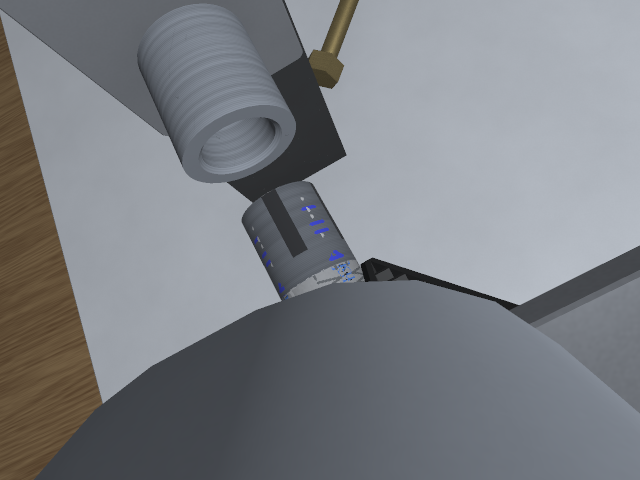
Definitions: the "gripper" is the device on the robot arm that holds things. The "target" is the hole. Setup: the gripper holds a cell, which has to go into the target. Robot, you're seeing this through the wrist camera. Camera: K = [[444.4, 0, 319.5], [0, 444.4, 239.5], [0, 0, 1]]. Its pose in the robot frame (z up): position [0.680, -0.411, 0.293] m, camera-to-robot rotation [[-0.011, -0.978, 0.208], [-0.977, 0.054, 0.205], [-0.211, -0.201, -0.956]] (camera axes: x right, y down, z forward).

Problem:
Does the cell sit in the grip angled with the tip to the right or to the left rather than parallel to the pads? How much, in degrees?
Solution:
2° left

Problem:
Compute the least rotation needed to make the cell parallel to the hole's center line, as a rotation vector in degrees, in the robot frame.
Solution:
[0, 1, -1]

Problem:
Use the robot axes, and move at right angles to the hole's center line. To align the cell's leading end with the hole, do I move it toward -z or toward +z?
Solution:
+z

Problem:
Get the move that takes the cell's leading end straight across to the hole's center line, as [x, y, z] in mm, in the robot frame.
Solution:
[-1.0, 2.1, 1.0]

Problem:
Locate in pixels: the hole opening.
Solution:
(241, 147)

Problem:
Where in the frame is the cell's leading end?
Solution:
(278, 204)

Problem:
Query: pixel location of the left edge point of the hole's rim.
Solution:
(205, 164)

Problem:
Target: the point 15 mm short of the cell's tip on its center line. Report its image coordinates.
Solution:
(299, 243)

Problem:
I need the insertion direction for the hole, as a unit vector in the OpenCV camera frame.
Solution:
[-0.44, -0.85, 0.28]

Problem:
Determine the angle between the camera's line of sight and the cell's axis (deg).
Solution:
68

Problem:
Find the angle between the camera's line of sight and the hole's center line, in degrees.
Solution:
59

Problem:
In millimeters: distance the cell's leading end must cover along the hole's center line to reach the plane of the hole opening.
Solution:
24.0 mm

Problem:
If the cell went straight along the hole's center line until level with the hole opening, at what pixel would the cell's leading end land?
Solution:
(248, 145)

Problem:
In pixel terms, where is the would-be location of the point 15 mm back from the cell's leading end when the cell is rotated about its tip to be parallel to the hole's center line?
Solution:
(298, 244)
